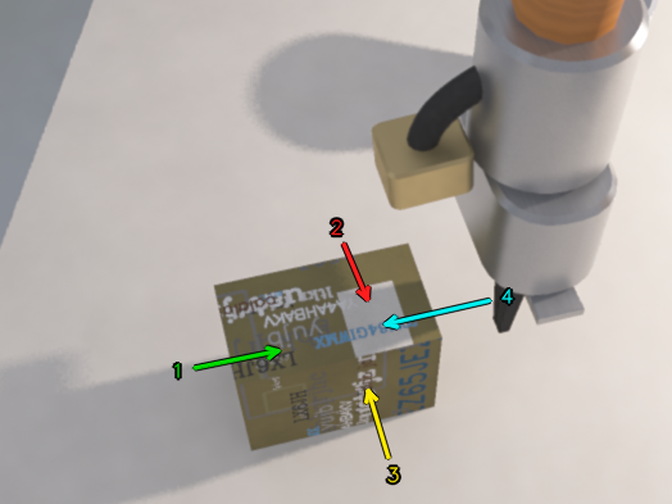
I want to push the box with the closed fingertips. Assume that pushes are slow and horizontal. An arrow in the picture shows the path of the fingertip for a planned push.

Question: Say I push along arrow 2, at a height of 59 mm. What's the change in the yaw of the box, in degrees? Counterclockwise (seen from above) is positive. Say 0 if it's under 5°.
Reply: -19
